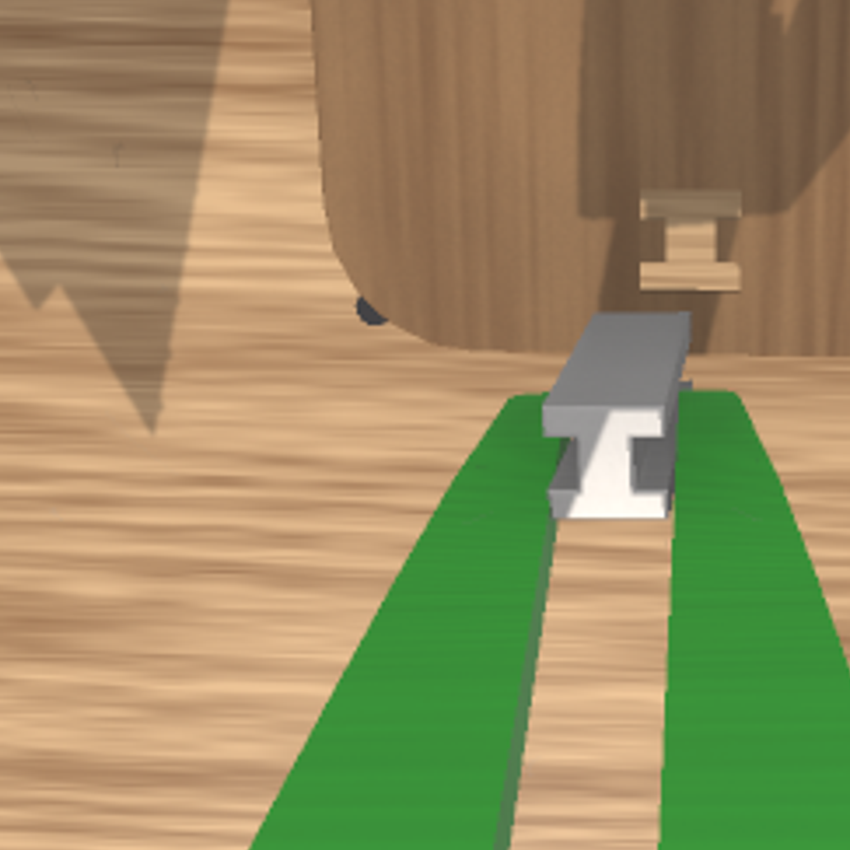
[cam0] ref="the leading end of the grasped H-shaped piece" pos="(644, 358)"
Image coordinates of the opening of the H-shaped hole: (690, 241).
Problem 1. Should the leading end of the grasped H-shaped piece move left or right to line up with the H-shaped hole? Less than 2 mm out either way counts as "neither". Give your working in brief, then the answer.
Tip at (644, 358), H-shaped hole at (690, 241)
Gap along the axis ≈ 0.8 mm
Pushed straight in, it lands at (644, 357)
Its miss has a component of 45.8 px left
Scale that way ≈ 7.65 px/mm
Offset = 45.8 / 7.65 = 6.0 mm
Final answer: right

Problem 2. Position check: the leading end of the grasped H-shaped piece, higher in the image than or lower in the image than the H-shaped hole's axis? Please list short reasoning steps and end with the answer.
Tip at (644, 358), H-shaped hole at (690, 241)
Gap along the axis ≈ 0.8 mm
Pushed straight in, it lands at (644, 357)
Its miss has a component of 115.8 px down in the image
Scale that way ≈ 7.57 px/mm
Offset = 115.8 / 7.57 = 15.3 mm
Final answer: lower

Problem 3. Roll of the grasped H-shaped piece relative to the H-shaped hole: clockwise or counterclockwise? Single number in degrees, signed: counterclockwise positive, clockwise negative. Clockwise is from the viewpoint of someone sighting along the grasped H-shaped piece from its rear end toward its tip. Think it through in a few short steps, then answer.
Across its tip, its midline runs from (600, 358) to (689, 358)
Matched to the H-shaped hole, that would run from (600, 357) to (689, 359)
So it's rolled about 2° counterclockwise
Final answer: +2

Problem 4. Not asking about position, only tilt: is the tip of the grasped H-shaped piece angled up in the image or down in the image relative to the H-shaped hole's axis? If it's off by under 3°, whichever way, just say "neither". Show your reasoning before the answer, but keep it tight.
Tip at (644, 358)
30 mm back along its center line: (616, 435)
If it were straight, that would be at (626, 418)
The difference has a component of 17.5 px down in the image
At about 8.78 px/mm, that's 17.5 / 8.78 = 2.0 mm
Its rear end leans asin(2.0 / 30) = 4° that way, so its tip points up in the image
Final answer: up

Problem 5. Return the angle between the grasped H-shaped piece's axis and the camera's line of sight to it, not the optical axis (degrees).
17

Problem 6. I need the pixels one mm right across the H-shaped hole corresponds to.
7.8

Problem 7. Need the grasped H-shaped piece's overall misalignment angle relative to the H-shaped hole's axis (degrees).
4
